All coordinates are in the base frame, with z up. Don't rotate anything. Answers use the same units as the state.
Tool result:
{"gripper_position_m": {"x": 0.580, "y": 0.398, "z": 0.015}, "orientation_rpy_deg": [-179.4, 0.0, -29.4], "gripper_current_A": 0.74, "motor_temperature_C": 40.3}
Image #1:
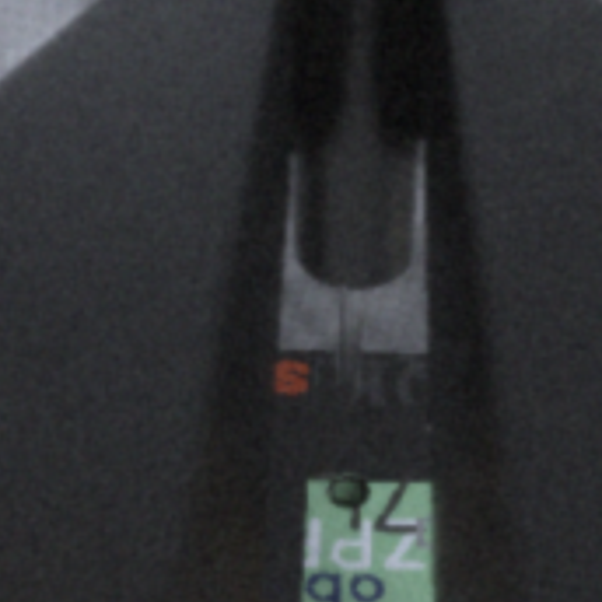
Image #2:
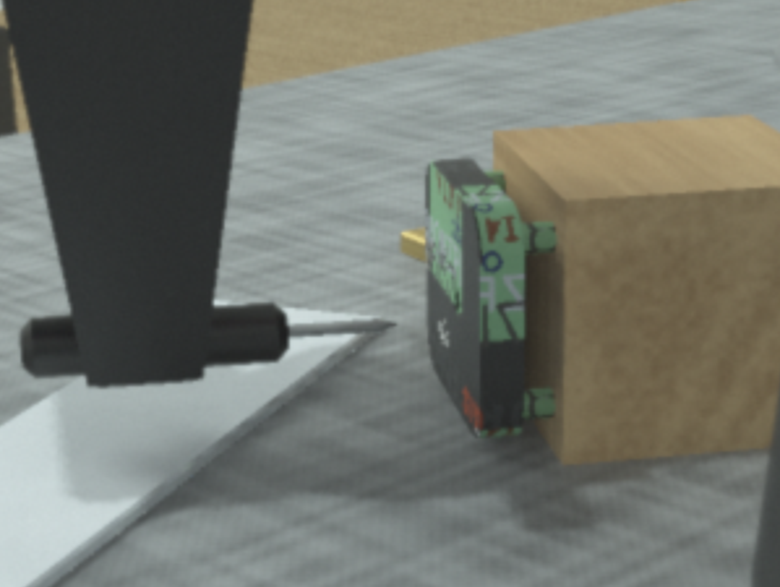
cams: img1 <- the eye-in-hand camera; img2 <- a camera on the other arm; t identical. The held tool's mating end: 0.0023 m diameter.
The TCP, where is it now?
{"x": 0.580, "y": 0.398, "z": 0.015}
